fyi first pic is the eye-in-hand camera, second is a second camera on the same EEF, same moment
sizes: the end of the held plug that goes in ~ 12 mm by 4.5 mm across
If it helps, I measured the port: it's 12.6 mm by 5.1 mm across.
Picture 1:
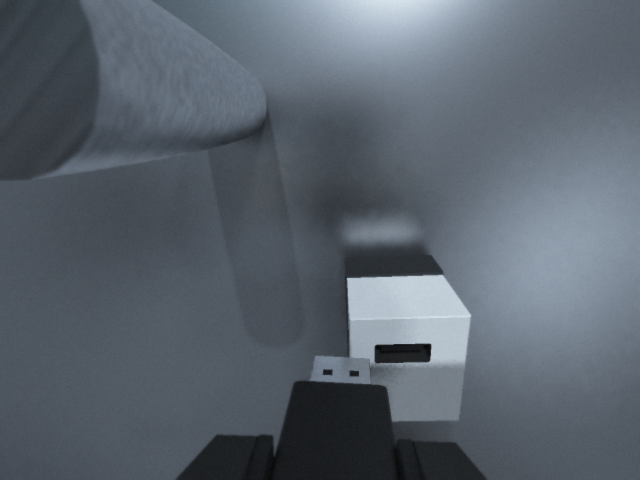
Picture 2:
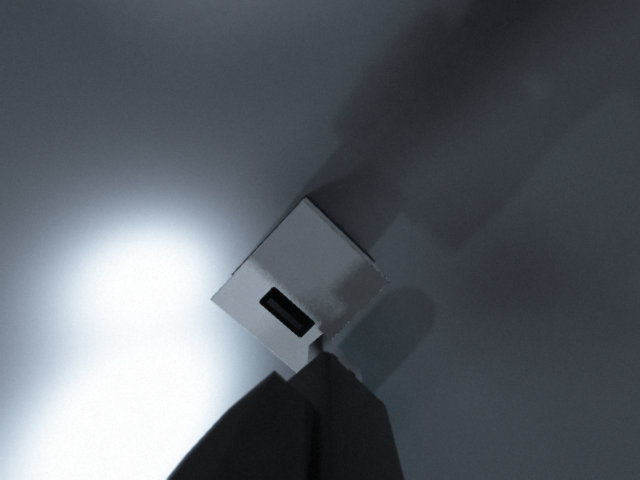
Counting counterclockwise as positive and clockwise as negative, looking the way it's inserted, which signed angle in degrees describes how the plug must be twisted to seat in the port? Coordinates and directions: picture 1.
3°
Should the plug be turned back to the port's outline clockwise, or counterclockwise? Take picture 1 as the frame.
counterclockwise
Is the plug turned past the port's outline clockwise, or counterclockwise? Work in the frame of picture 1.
clockwise
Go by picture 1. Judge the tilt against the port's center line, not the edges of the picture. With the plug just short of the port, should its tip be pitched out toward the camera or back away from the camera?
Out toward the camera
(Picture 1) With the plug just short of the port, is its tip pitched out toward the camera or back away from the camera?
Back away from the camera
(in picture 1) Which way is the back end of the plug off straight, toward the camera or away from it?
Toward the camera, by 5°.
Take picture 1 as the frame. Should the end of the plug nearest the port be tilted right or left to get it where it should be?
left
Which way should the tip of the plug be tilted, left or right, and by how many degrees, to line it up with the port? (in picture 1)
Left, 2 degrees
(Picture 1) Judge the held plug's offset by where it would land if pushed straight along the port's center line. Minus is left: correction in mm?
13.8 mm
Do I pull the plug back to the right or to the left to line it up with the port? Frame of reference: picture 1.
right
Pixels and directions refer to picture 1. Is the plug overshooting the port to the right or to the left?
left
